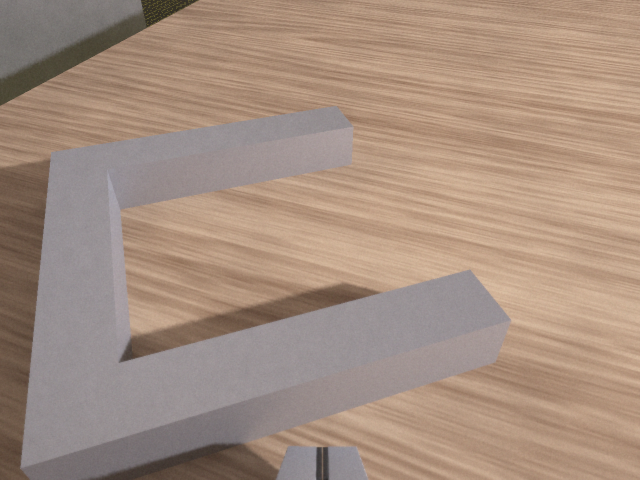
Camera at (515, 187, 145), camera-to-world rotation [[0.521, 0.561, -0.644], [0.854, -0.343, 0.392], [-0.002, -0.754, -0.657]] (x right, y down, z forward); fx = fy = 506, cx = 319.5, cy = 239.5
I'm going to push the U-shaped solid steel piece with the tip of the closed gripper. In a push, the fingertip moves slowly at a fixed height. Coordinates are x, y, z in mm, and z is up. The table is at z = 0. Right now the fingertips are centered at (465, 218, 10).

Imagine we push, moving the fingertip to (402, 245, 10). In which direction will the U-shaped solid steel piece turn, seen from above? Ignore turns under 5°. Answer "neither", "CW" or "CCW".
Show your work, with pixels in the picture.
The push goes from (322, 479) to (293, 290).
In the picture, it goes mostly up.
The center of mass is at (199, 250).
The push's line passes right of the center of mass.
Pushing up, right of the center of mass, turns it counterclockwise.
Answer: CCW

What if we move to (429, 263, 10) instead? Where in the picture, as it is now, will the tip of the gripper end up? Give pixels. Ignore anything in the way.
(377, 320)
